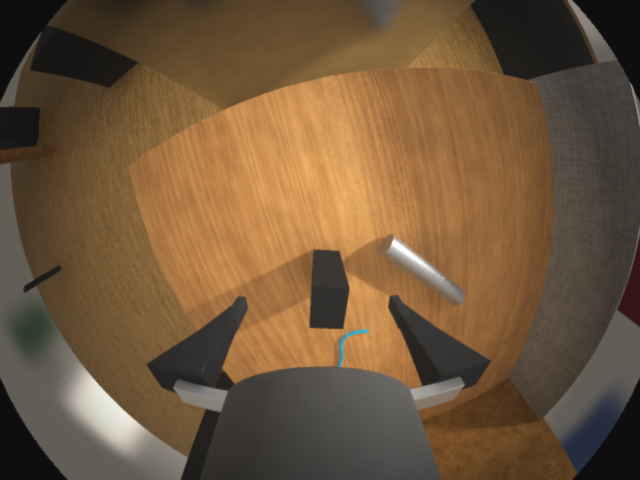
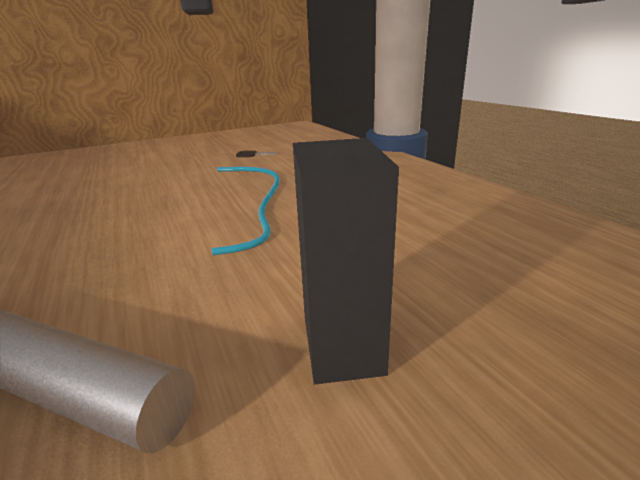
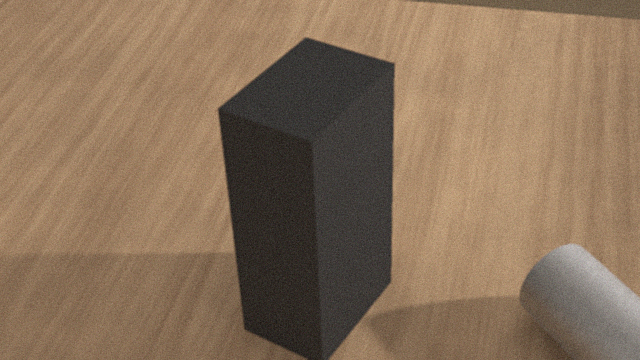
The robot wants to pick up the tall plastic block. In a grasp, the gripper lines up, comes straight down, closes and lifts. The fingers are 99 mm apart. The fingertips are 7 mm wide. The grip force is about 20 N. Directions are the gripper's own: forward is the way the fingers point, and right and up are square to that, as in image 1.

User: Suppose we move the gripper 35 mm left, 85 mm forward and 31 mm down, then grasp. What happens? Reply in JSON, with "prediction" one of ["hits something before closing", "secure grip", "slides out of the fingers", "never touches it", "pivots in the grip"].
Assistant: {"prediction": "hits something before closing"}

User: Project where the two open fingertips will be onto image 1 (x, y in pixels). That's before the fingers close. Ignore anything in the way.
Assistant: (243, 283) and (331, 283)

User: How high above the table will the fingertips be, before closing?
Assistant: 59 mm
